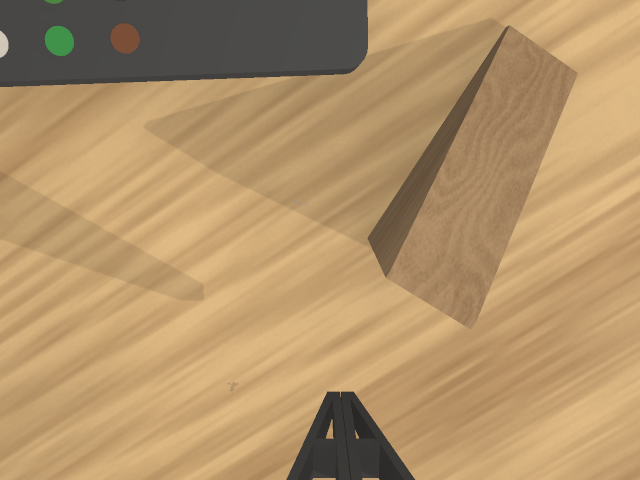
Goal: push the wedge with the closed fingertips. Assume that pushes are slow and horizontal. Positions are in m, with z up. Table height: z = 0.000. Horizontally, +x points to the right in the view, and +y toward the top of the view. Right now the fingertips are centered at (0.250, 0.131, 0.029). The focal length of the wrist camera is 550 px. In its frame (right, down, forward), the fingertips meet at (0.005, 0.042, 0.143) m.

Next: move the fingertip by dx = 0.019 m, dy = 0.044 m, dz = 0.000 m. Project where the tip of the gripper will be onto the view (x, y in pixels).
(418, 233)

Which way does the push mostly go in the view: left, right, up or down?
up

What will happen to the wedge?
It slides, and turns clockwise by about 5° (seen from above).

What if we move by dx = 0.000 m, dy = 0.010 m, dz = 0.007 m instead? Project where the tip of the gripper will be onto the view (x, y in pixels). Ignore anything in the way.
(341, 375)

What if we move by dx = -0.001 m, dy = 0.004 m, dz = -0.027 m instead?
(333, 344)
